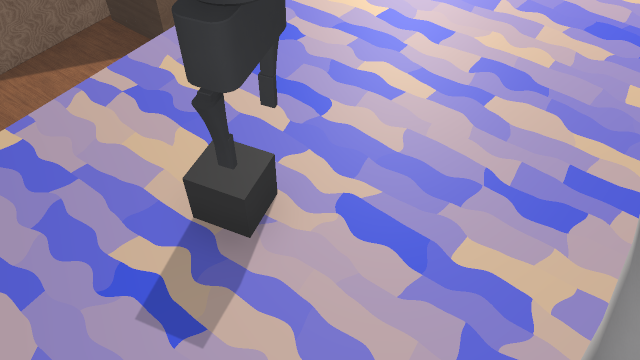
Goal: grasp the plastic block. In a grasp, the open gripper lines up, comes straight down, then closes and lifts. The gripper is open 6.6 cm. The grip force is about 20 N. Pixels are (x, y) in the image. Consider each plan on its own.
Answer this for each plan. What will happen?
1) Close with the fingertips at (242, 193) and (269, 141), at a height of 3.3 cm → A finger hits the plastic block on the way in.
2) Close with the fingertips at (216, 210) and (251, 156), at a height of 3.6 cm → It's held firmly, and lifts cleanly.
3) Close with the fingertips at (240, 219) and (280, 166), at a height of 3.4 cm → It's held firmly, and lifts cleanly.
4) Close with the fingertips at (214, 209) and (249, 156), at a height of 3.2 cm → It's held firmly, and lifts cleanly.
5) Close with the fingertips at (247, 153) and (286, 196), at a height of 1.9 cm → It slips out as the fingers close.
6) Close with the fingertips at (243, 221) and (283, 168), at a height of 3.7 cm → It slips out as the fingers close.
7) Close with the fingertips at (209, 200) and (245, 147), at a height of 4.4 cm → It's held firmly, and lifts cleanly.
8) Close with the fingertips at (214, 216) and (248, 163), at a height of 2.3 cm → It's held firmly, and lifts cleanly.
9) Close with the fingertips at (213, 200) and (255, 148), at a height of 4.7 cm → It's held firmly, and lifts cleanly.
